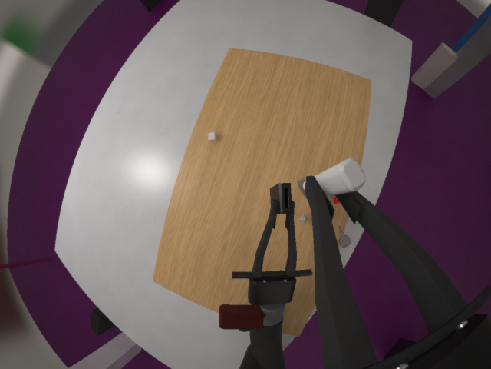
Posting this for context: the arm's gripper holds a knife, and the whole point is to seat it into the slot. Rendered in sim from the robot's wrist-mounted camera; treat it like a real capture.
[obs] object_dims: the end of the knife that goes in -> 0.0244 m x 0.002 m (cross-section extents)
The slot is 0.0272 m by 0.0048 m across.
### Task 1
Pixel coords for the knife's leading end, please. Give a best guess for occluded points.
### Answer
(301,191)
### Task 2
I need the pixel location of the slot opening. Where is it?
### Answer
(286,197)
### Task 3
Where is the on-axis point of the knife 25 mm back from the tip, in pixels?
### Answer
(308,189)
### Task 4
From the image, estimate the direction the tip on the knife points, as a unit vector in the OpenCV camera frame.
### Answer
[-0.02, 0.13, 0.99]
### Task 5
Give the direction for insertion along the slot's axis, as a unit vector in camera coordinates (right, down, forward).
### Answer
[-0.09, 0.13, 0.99]
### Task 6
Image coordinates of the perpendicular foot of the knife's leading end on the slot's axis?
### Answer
(300,194)
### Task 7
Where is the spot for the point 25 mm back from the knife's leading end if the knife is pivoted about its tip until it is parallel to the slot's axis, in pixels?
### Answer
(310,189)
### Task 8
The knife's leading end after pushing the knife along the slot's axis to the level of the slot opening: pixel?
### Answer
(288,195)
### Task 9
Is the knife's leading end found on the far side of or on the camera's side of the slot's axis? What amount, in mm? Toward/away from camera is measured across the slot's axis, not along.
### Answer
far side, 2.9 mm
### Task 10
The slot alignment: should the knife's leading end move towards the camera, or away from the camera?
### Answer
towards
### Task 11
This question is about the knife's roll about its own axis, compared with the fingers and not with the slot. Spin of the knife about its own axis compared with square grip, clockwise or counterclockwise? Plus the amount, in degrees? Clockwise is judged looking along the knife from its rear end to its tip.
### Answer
counterclockwise, 29°
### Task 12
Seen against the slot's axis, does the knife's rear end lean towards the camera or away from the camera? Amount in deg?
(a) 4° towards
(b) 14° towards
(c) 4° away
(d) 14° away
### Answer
a
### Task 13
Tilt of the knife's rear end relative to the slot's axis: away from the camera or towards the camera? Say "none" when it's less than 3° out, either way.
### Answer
towards
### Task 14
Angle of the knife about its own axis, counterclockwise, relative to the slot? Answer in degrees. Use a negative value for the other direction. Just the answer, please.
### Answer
+29
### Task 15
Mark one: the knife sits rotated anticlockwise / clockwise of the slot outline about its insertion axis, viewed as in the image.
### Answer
anticlockwise
